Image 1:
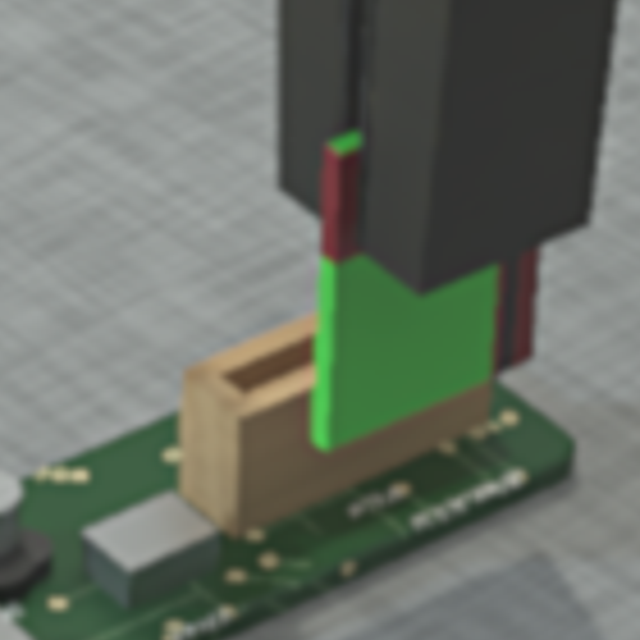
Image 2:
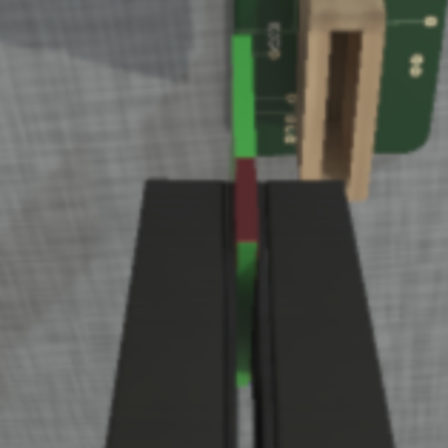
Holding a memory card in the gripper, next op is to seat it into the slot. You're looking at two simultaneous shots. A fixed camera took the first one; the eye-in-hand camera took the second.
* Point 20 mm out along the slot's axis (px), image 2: (354, 233)
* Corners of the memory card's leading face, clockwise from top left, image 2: (232, 35), (250, 35), (245, 183), (229, 183)
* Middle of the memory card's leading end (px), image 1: (423, 401)
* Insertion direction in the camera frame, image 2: [0.03, -0.55, 0.83]
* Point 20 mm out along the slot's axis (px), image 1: (349, 155)
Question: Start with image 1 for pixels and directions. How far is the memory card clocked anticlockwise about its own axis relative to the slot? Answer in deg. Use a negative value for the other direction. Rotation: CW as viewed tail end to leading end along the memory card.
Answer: -1
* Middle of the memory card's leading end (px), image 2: (239, 113)
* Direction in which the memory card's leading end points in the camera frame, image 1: [-0.06, 0.79, 0.60]
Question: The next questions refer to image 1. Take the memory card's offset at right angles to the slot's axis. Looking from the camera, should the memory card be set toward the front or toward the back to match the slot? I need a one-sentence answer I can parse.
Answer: It should be set toward the back.
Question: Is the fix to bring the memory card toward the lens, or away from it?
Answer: Away from the lens, 9.5 mm.
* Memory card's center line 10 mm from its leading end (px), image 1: (429, 311)
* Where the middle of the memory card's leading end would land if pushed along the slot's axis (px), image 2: (239, 112)
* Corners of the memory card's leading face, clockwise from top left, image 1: (311, 441), (518, 351), (533, 362), (326, 452)
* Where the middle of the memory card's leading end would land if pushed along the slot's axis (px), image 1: (423, 402)
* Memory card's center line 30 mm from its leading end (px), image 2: (243, 304)
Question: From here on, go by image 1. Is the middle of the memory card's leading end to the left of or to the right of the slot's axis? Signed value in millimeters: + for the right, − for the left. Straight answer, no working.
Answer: 7.8
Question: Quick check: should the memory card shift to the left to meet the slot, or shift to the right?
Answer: It should shift to the left.
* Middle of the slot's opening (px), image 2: (340, 113)
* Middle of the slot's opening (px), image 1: (341, 336)
